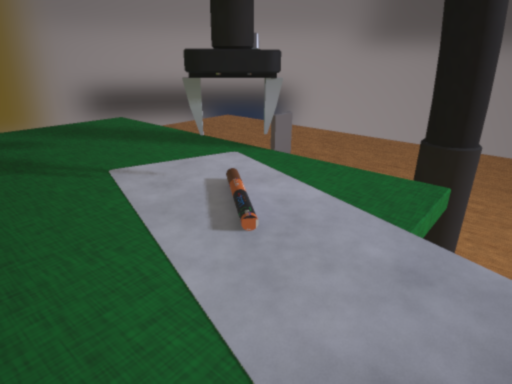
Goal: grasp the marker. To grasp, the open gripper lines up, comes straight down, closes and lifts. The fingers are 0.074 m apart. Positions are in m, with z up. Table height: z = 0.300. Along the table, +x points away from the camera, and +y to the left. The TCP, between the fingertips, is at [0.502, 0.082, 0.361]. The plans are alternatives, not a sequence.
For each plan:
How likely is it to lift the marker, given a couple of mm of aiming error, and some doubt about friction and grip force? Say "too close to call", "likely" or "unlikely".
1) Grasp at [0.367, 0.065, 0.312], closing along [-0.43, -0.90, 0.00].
unlikely
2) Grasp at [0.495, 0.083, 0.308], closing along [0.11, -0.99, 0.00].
likely
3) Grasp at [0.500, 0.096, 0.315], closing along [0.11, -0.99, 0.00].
unlikely
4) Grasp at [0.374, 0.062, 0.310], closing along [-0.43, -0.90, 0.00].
too close to call
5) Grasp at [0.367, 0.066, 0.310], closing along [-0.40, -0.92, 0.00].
unlikely
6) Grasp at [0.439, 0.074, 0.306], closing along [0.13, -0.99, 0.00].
likely
